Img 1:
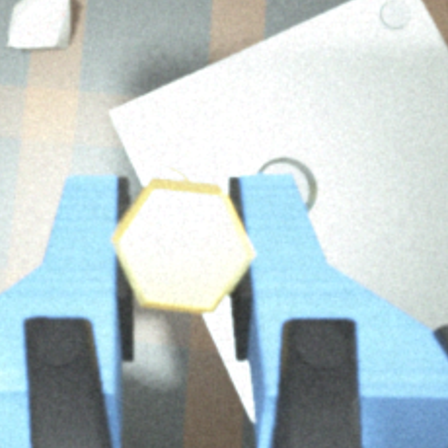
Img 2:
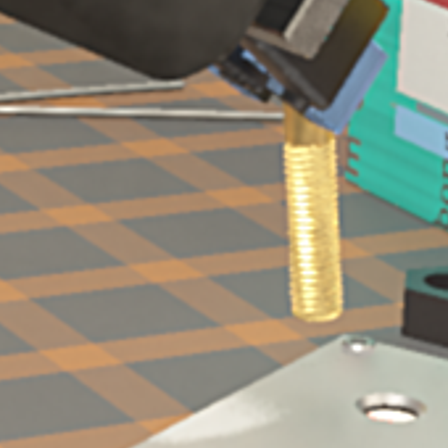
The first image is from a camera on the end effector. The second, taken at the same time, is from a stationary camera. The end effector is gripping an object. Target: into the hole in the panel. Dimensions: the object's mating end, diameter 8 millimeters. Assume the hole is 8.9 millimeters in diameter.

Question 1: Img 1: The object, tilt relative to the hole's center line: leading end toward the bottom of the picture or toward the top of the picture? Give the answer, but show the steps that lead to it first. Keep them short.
Leading end at [171, 189]
50 mm back along its center line: [180, 237]
If it were straight, that would be at [179, 176]
The difference has a component of 61.3 px toward the bottom of the picture
At about 9.45 px/mm, that's 61.3 / 9.45 = 6.5 mm
Its back end leans asin(6.5 / 50) = 7° that way, so its leading end points toward the top of the picture
So: Up
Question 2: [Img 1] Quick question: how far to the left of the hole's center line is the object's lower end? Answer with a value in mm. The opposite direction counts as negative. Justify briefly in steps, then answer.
Leading end at [171, 189], hole at [284, 188]
Gap along the axis ≈ 9.4 mm
Pushed straight in, it lands at [171, 191]
Its miss has a component of 113.9 px to the left
Scale that way ≈ 5.8 px/mm
Offset = 113.9 / 5.8 = 19.6 mm
So: 19.6
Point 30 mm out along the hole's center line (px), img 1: [316, 182]
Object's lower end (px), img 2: [317, 312]
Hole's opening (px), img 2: [391, 406]
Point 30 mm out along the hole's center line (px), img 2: [404, 221]
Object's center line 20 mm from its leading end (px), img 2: [311, 194]
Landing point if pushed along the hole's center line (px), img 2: [313, 368]
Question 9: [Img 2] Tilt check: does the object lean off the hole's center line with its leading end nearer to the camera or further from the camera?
Further
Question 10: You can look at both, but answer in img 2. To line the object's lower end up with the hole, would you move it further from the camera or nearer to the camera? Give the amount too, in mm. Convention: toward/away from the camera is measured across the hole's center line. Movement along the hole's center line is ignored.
15.1 mm nearer
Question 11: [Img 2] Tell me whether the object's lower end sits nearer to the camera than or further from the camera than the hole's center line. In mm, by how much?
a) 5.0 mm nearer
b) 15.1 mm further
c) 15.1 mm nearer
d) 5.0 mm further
b
